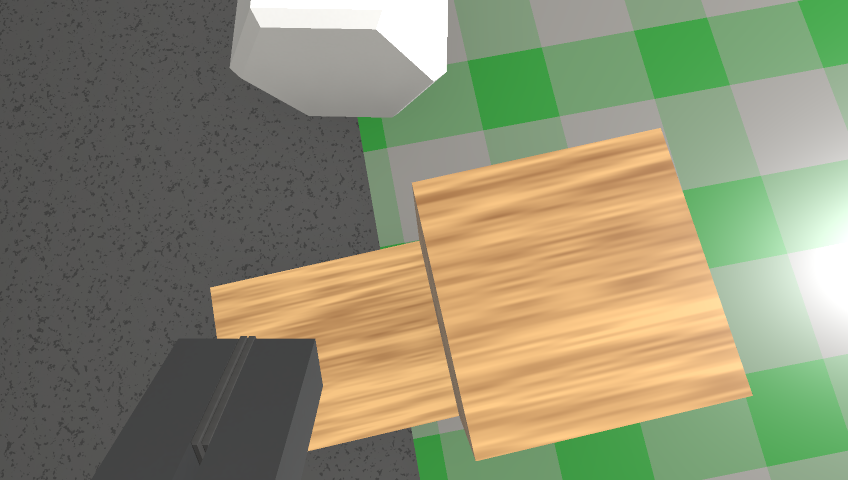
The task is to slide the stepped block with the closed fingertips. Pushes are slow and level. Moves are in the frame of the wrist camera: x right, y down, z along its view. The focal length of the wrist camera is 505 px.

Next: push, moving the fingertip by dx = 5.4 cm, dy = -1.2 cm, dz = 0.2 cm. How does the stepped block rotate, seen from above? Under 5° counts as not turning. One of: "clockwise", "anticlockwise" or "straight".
straight

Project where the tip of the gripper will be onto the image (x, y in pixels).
(536, 296)

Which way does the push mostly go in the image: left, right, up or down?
right

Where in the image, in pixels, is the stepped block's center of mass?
(495, 309)

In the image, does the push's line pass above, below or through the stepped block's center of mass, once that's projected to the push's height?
Through it

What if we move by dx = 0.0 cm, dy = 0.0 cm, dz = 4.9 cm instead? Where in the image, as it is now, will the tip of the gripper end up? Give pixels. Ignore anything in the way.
(311, 319)

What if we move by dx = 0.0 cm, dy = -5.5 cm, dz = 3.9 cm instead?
(303, 119)
